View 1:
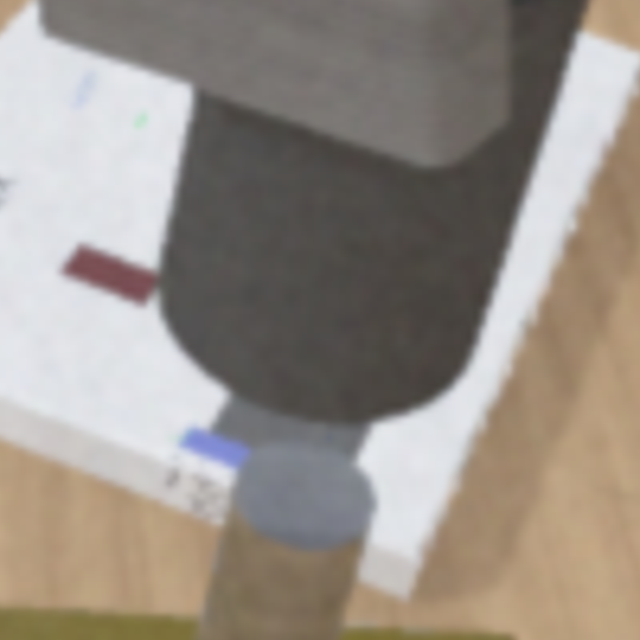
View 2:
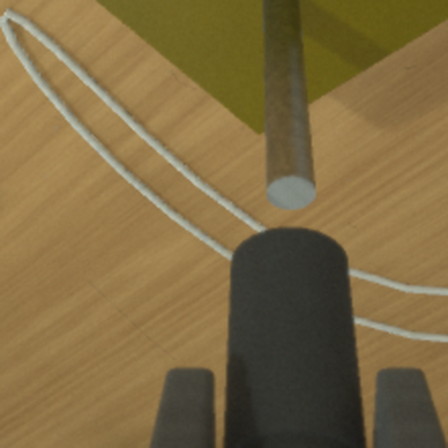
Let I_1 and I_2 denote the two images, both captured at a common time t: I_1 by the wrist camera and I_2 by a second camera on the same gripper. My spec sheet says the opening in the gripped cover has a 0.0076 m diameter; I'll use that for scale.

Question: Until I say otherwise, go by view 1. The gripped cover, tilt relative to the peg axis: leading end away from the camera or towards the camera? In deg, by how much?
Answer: 1 degree away

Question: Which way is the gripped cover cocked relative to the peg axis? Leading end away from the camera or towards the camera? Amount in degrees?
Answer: 1 degree away

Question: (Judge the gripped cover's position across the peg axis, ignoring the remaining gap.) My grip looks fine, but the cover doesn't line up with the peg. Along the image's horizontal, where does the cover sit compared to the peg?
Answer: To the left of it.

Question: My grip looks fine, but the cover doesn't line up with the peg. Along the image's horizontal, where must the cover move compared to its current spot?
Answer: To the right of it.

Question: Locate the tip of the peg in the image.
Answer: (305, 493)

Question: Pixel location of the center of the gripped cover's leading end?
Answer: (317, 306)

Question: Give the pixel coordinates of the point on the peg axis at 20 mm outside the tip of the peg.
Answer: (388, 178)

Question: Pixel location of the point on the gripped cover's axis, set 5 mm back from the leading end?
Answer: (339, 225)

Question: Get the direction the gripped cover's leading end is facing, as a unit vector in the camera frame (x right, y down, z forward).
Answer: [-0.23, 0.75, 0.62]

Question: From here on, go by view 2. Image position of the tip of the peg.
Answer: (291, 193)

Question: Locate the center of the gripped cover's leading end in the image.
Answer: (289, 262)

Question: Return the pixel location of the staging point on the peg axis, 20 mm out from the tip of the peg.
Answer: (298, 329)

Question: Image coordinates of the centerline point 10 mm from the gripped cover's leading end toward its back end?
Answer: (291, 339)

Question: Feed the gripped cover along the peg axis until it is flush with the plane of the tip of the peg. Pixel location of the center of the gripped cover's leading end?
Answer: (285, 186)

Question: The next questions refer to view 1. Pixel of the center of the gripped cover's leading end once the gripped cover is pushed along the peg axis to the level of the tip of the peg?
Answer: (272, 486)

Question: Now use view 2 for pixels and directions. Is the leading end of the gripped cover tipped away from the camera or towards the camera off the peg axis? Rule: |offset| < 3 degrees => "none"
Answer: none

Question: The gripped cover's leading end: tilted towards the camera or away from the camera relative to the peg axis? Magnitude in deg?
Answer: 1 degree towards
